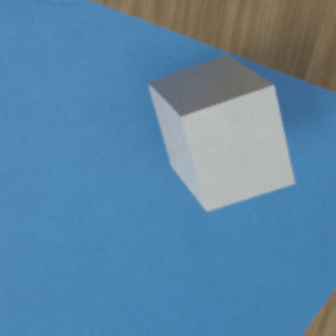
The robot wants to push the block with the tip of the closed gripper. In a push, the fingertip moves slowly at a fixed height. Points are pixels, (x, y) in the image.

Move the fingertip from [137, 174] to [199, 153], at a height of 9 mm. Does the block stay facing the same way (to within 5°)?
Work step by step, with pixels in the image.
In the image, it goes mostly right.
The center of mass is at [217, 130]. Projected to the push's height, it's at [205, 119].
The push's line passes below the center of mass.
Pushing right, below the center of mass, turns it counterclockwise.
Answer: No
